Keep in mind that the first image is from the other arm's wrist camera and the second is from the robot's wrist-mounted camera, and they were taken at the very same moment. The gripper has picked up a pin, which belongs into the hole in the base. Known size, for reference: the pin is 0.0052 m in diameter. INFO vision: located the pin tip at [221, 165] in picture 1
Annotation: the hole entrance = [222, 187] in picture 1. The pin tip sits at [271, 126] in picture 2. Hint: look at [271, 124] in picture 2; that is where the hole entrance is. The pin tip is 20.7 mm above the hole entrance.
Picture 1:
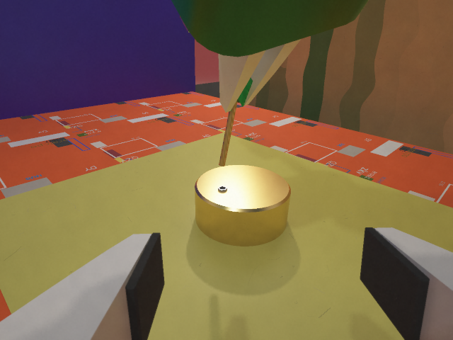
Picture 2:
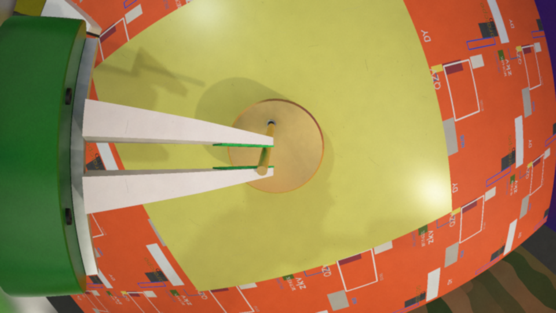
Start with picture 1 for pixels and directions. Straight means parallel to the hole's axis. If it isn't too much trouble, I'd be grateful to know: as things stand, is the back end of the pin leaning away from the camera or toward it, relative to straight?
Away
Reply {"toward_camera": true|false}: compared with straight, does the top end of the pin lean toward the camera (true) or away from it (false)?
{"toward_camera": false}
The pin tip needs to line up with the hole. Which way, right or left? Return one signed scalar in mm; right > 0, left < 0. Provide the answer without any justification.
1.1
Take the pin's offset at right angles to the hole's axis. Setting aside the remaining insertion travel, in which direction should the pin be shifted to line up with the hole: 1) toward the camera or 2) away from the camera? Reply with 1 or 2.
1
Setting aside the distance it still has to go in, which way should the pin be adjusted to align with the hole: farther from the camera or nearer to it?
Nearer
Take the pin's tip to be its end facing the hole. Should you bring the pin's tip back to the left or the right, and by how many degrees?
The right, 9.2°
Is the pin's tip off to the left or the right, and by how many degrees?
The left, 9.2°
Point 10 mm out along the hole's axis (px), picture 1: [222, 177]
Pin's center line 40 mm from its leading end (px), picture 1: [230, 118]
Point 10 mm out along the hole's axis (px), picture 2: [270, 125]
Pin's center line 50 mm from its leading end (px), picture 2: [265, 153]
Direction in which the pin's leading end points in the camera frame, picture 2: [0.04, -0.42, 0.91]
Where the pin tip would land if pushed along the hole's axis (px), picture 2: [273, 123]
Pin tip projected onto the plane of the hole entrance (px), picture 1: [221, 187]
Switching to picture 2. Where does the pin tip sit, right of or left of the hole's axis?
Right
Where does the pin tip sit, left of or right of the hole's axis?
Right
